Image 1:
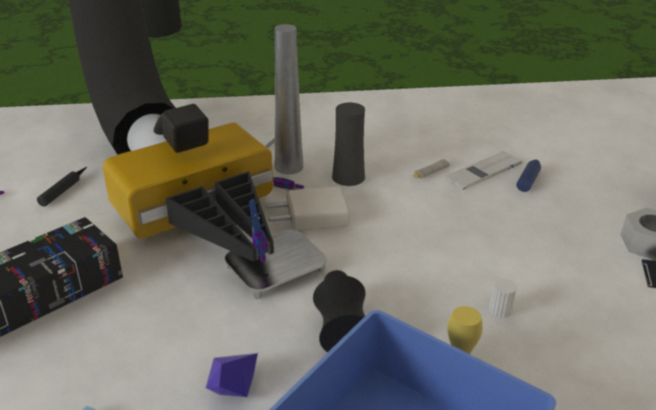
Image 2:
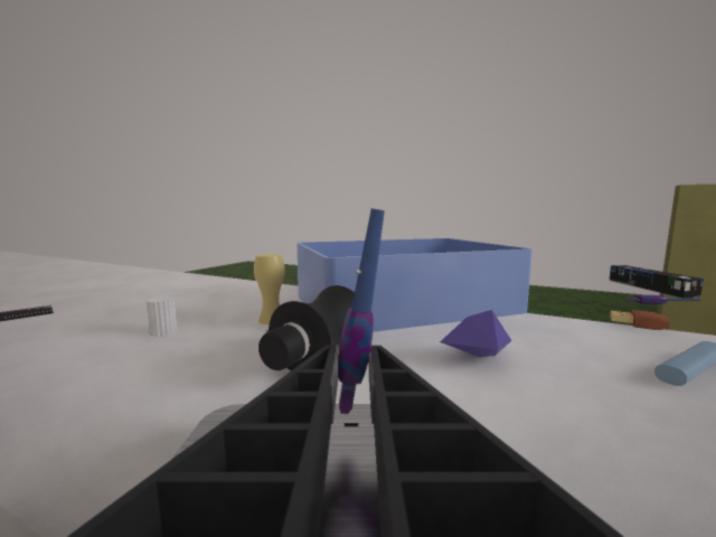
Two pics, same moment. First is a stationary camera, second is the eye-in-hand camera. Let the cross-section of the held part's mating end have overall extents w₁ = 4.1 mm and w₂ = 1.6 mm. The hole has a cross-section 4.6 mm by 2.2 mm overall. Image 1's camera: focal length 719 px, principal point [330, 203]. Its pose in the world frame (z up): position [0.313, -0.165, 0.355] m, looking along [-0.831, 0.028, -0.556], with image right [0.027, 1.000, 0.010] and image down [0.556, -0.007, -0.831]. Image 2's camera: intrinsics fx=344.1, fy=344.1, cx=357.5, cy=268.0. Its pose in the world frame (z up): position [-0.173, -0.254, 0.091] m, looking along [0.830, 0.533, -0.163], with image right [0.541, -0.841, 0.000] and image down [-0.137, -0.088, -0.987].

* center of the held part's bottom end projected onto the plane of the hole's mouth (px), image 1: [264, 270]
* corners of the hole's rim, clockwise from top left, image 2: [344, 422], [358, 422], [358, 426], [343, 426]
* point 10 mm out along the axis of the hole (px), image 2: [351, 395]
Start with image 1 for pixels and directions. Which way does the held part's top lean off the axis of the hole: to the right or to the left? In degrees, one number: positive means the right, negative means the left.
-5.4
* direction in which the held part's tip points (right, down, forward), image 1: [0.07, 0.72, 0.69]
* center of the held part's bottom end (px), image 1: [263, 261]
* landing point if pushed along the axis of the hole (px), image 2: [344, 436]
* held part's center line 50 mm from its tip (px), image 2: [371, 247]
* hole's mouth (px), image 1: [265, 275]
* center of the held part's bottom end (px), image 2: [344, 413]
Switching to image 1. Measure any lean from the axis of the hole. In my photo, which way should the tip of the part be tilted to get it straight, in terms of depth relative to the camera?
Toward the camera
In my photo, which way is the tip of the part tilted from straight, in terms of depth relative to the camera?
Away from the camera
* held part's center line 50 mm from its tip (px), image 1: [253, 212]
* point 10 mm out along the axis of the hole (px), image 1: [265, 264]
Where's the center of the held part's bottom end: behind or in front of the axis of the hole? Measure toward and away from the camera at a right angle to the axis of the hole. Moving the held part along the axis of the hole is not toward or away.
behind
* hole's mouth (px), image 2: [351, 424]
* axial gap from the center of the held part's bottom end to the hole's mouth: 7.7 mm
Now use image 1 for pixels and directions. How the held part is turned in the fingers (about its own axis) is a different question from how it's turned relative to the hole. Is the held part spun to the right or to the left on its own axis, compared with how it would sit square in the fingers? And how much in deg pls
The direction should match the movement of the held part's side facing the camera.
Can't tell exactly from this view: somewhere between 4.0° right and 33.0° right. I'd look again from closer, or from another side.
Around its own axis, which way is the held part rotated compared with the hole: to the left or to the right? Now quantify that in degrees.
Unclear from this view: probably between 13.0° left and 16.0° right. I'd look again from closer, or from another side.
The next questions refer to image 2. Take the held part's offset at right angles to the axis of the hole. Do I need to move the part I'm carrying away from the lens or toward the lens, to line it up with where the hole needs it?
I need to move it away from the lens.
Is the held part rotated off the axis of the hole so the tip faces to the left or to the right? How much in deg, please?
left, 9.5°
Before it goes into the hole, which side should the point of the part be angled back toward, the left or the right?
It should be angled back toward the right.
